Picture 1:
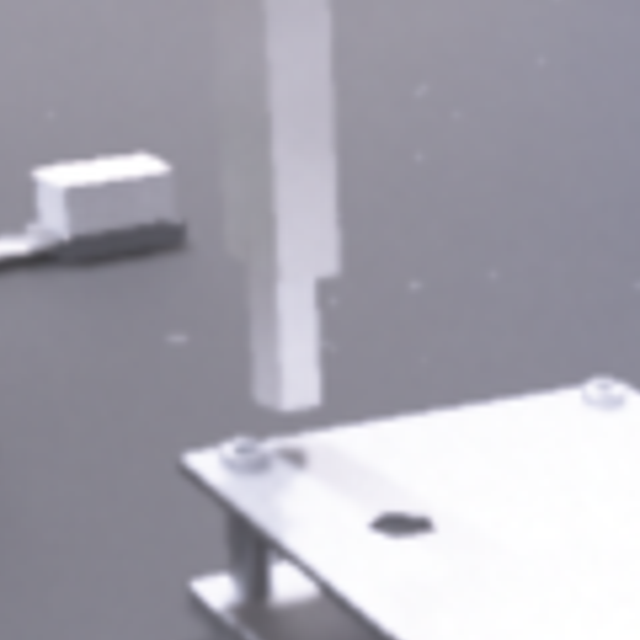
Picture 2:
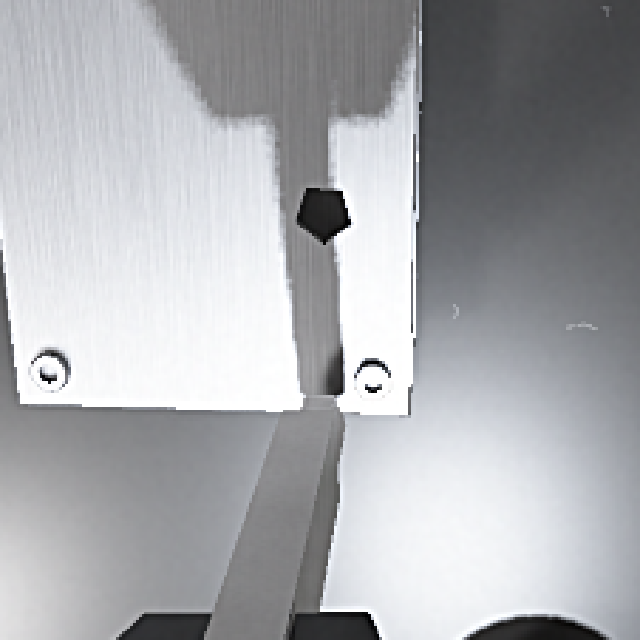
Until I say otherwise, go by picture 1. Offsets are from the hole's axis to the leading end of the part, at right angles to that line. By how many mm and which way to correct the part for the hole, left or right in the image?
11.4 mm right
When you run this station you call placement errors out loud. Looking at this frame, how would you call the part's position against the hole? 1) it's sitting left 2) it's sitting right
1
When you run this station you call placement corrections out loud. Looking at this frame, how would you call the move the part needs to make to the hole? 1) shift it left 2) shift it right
2
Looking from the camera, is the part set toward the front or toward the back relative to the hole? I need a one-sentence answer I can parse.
It is set toward the back.
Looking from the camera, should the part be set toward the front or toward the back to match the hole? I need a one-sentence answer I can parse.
It should be set toward the front.
